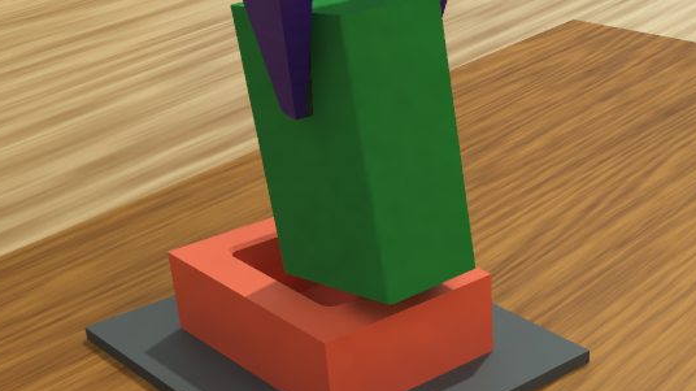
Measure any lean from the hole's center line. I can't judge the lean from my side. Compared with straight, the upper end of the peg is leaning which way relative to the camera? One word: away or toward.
away

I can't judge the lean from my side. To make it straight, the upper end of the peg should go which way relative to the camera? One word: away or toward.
toward

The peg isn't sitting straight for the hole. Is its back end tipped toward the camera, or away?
Away

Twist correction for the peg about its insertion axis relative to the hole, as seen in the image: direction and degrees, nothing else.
clockwise 2.0°

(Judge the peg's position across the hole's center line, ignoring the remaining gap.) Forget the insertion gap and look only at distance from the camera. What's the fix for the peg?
Move it away from the camera.

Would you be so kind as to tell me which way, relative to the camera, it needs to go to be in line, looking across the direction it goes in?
Away from the camera

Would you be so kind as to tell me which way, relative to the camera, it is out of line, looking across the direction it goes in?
Toward the camera

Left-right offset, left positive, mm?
-12.4 mm

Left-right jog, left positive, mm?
12.4 mm

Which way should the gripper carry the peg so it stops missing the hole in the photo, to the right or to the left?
It should carry it to the left.

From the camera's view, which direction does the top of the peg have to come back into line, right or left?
Right

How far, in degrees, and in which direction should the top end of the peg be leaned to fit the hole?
4.4° to the right

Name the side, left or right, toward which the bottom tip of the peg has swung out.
right
